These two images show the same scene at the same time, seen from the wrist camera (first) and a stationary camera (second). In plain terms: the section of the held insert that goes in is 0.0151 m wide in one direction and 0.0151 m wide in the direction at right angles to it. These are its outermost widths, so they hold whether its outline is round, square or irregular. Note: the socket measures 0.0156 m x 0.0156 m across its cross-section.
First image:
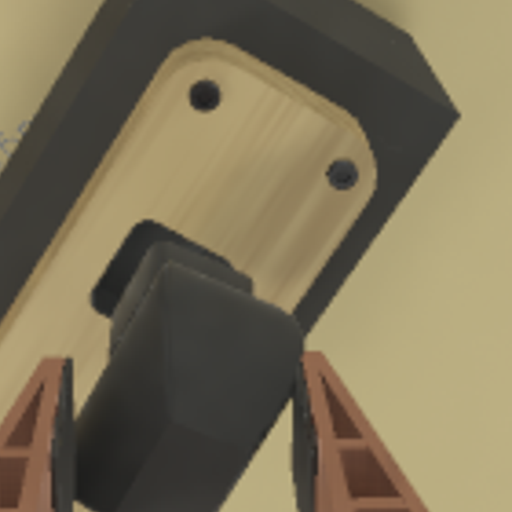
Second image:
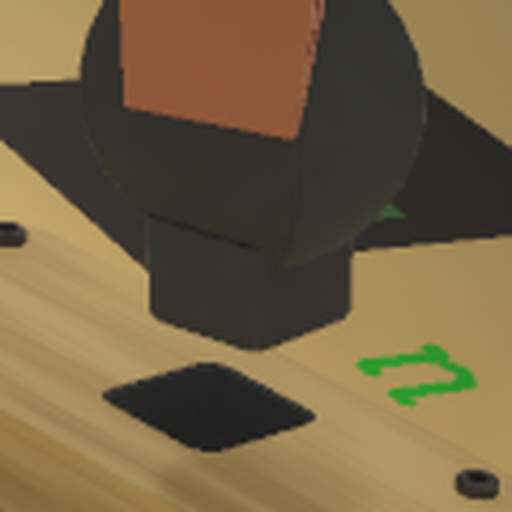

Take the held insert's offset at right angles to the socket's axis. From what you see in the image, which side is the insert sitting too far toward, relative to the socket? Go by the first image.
The right

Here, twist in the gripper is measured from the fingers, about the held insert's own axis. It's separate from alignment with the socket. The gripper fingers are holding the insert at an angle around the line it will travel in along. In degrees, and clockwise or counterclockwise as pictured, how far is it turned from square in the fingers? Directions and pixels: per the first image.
27 degrees, clockwise

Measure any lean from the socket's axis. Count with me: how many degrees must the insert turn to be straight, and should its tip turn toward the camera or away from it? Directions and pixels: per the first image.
6 degrees, away from the camera.

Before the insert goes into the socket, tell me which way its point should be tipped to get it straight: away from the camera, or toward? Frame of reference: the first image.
Away

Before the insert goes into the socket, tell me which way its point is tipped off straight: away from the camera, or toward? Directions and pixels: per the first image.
Toward

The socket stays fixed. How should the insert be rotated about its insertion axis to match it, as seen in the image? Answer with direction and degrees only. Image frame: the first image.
clockwise 5 degrees

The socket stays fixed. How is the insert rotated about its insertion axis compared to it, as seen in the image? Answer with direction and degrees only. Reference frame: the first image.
counterclockwise 5 degrees

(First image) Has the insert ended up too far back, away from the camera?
No

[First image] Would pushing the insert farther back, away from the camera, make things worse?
No
